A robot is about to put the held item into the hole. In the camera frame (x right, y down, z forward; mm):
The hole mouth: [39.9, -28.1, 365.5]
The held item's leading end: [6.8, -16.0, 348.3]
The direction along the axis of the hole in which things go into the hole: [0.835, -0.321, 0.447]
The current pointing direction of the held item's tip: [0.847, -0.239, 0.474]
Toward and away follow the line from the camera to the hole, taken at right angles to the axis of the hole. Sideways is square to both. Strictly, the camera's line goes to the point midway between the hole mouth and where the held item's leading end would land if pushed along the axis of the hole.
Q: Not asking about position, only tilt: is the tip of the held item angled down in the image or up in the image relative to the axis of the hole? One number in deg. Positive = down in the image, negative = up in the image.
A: 4.7
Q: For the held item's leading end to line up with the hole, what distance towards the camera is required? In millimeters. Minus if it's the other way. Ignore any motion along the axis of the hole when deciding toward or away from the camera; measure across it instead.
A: 0.5
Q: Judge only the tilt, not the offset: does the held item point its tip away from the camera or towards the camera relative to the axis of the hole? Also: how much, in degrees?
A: away, 1.6 degrees
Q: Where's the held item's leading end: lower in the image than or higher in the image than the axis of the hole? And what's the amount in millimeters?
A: higher, 0.7 mm
